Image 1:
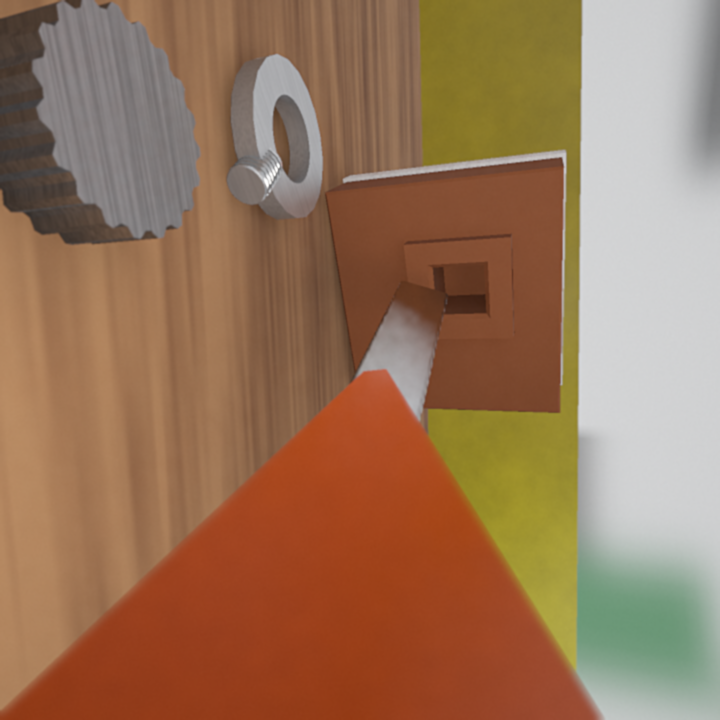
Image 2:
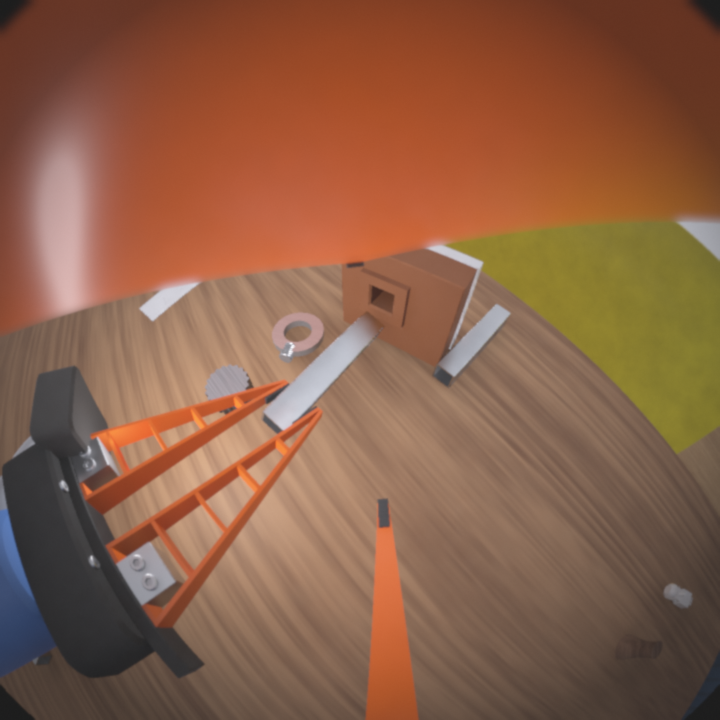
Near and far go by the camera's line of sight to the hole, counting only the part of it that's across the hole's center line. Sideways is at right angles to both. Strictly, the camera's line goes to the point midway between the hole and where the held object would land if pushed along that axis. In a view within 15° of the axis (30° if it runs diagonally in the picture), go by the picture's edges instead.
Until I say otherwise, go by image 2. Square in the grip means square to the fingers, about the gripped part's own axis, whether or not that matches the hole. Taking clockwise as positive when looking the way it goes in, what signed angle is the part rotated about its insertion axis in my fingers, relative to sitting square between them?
21°
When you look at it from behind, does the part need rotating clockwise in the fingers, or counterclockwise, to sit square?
counterclockwise
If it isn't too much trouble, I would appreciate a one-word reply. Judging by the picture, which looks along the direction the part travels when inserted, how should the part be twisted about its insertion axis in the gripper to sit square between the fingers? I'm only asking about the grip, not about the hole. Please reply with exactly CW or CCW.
CCW
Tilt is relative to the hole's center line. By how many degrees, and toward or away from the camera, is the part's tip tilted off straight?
4 degrees, away from the camera.
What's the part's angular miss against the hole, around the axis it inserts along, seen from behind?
21 degrees clockwise
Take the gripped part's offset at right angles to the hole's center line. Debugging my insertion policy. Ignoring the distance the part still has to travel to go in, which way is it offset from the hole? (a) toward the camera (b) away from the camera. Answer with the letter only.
b
